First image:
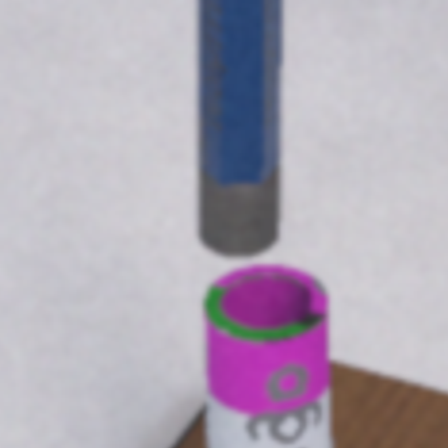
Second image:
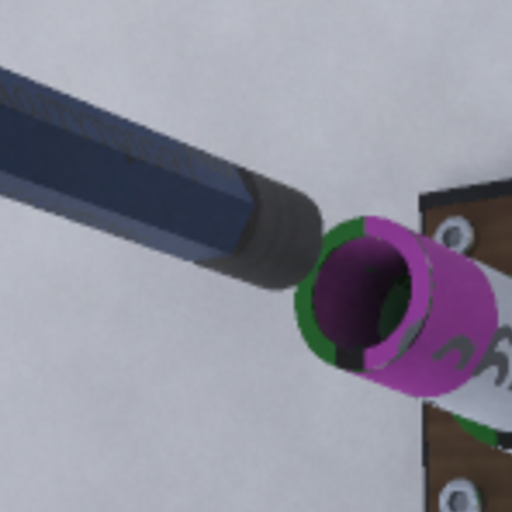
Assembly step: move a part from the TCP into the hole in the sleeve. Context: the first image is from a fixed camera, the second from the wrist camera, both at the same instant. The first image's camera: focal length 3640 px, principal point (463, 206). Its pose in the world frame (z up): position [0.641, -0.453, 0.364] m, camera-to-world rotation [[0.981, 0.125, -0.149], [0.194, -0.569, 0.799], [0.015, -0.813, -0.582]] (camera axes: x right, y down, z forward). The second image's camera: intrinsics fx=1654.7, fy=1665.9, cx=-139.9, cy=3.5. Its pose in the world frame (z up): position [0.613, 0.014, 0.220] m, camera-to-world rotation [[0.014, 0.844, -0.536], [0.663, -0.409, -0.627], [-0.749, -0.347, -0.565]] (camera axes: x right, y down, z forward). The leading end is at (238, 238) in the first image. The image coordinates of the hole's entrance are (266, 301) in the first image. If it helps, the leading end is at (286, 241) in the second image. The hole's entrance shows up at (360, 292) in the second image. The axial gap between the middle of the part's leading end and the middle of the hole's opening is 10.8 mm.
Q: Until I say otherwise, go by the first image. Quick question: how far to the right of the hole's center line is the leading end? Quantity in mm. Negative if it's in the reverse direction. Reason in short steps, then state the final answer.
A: Leading end at (238, 238), hole at (266, 301)
Gap along the axis ≈ 10.8 mm
Pushed straight in, it lands at (240, 303)
Its miss has a component of 25.8 px to the left
Scale that way ≈ 7.46 px/mm
Offset = 25.8 / 7.46 = 3.5 mm
Answer: -3.5

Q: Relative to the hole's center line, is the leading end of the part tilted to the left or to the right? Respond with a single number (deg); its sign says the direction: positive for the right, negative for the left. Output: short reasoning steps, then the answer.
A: Leading end at (238, 238)
30 mm back along its center line: (239, 51)
If it were straight, that would be at (233, 48)
The difference has a component of 5.6 px to the right
At about 7.85 px/mm, that's 5.6 / 7.85 = 0.7 mm
Its back end leans asin(0.7 / 30) = 1° that way, so its leading end points to the left
Answer: -1

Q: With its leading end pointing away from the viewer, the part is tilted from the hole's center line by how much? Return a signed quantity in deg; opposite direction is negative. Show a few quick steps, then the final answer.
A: Leading end at (238, 238)
30 mm back along its center line: (239, 51)
If it were straight, that would be at (233, 48)
The difference has a component of 3.2 px toward the viewer
At about 4.29 px/mm, that's 3.2 / 4.29 = 0.7 mm
Its back end leans asin(0.7 / 30) = 1° that way, so its leading end points away from the viewer
Answer: 1
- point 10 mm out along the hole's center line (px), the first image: (265, 241)
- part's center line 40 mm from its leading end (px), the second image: (19, 139)
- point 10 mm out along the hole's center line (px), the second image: (304, 268)
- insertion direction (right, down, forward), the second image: [0.75, 0.35, 0.57]
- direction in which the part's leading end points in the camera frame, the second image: [0.76, 0.31, 0.57]
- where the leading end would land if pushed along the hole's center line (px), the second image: (345, 267)
